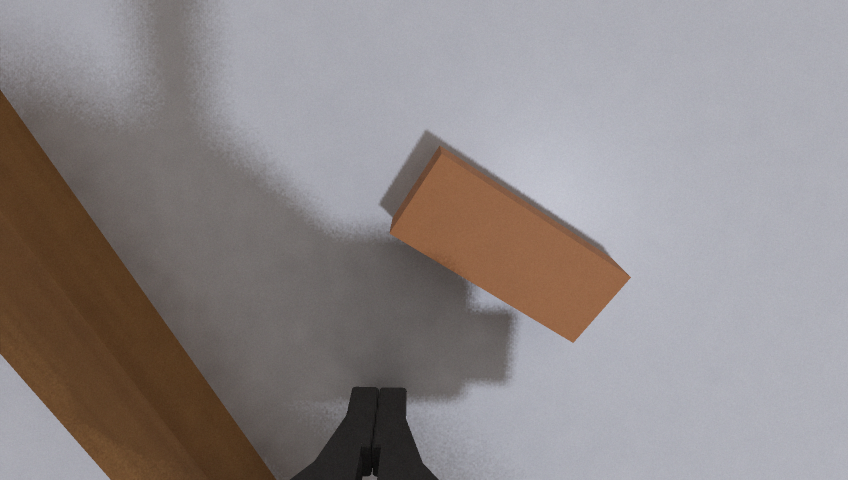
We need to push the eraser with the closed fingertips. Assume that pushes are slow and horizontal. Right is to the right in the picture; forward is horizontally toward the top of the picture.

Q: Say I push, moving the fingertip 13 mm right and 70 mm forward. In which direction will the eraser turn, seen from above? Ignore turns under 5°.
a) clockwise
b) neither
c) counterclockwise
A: a
